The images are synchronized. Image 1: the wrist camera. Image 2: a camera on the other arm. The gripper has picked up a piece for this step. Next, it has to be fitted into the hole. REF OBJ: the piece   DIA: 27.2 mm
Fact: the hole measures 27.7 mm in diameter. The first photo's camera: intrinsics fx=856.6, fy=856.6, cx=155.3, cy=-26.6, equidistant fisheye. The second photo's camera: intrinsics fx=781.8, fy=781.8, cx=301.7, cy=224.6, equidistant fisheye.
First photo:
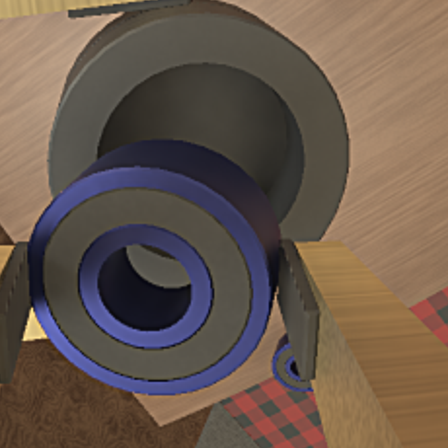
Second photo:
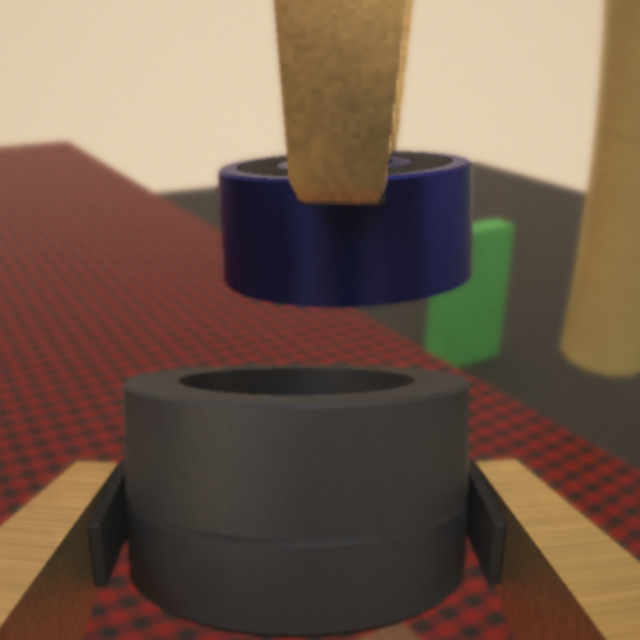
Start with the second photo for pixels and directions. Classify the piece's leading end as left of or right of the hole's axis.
right

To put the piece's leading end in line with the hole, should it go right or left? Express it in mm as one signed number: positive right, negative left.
-5.9

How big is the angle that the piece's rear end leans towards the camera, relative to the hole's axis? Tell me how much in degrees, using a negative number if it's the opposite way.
+16

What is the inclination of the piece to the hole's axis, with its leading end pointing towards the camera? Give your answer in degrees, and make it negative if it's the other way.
-16

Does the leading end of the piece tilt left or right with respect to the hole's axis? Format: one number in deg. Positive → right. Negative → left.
+2

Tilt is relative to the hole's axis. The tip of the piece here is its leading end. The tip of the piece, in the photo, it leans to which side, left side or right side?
right

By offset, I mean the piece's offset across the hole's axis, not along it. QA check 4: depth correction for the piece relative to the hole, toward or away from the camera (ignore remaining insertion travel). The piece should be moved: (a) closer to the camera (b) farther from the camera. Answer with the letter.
b

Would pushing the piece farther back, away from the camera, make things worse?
No

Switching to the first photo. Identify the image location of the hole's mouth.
(201, 165)

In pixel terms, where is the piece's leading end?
(168, 248)

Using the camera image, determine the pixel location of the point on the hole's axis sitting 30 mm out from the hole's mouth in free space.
(232, 252)

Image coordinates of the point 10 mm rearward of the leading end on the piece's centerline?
(148, 281)

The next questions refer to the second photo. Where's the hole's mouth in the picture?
(296, 379)

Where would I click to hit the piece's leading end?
(348, 271)

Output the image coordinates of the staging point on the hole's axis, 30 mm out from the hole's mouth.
(295, 126)

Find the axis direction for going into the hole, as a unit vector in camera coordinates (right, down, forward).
[0.00, 1.00, -0.08]

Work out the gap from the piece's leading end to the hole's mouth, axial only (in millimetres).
12.6

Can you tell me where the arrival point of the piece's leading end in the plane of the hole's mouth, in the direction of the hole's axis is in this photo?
(348, 385)

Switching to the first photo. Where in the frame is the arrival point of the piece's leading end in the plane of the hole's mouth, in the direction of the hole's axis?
(162, 213)

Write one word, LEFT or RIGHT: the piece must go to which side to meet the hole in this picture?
RIGHT
